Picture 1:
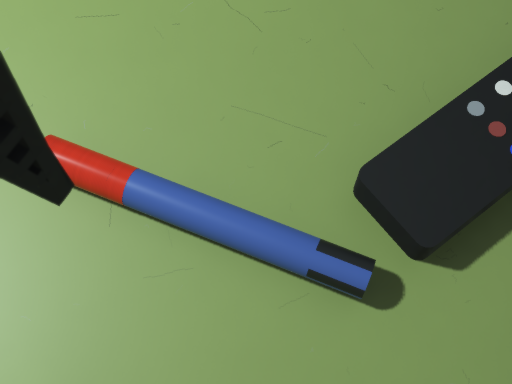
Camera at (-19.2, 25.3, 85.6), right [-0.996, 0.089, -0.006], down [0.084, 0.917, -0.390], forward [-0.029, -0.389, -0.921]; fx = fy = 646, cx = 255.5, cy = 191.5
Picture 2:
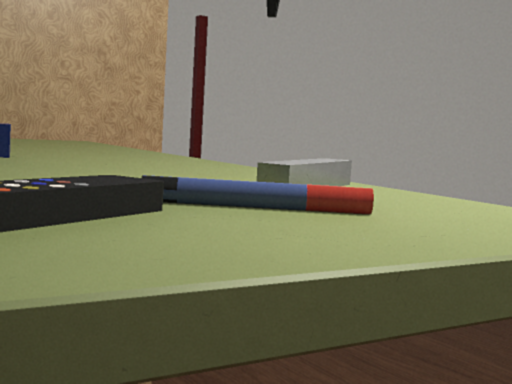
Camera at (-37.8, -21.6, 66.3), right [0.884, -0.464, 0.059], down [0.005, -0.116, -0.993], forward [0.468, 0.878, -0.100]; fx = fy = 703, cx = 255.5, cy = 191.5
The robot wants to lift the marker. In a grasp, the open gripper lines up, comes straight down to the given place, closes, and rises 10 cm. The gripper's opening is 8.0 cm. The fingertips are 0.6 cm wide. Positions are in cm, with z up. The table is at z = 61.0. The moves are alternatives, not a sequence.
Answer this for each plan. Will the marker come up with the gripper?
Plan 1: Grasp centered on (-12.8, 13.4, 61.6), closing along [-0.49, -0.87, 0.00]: Yes
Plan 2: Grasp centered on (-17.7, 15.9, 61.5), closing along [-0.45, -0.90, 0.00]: Yes
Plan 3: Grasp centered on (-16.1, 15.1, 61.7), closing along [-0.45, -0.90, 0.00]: Yes
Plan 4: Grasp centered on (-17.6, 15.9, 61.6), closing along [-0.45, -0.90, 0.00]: Yes
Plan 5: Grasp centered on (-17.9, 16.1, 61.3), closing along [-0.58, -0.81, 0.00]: Yes
